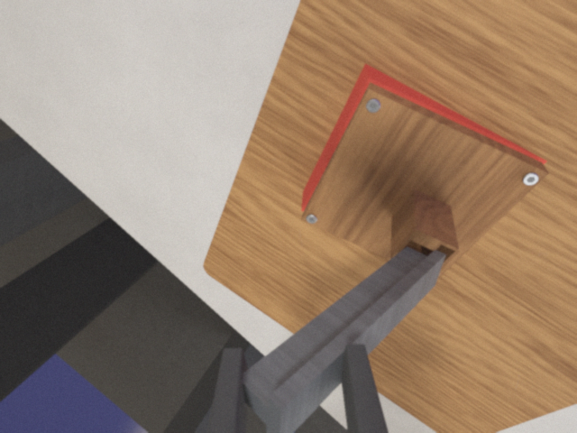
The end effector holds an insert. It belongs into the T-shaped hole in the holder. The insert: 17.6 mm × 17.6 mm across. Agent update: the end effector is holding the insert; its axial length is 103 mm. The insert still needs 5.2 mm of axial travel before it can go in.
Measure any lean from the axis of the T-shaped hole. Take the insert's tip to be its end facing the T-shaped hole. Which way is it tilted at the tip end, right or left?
right

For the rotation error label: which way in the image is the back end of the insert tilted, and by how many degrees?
Left, 26°

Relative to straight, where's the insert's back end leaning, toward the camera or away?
It's leaning toward the camera.

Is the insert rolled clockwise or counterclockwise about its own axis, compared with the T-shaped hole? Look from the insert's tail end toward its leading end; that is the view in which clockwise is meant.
counterclockwise

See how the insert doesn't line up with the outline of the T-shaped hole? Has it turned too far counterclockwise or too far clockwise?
counterclockwise

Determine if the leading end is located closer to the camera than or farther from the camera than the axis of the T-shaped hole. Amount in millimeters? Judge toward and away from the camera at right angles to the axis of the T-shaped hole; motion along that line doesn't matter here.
closer, 1 mm

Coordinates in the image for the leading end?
(422, 261)

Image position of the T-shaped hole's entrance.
(423, 255)

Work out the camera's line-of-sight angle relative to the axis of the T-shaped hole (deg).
43°

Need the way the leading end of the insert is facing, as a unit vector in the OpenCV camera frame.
[0.69, -0.31, 0.65]

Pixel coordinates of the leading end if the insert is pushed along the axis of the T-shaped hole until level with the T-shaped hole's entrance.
(421, 254)

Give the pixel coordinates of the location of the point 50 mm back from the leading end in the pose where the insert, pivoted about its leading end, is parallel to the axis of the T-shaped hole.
(428, 358)
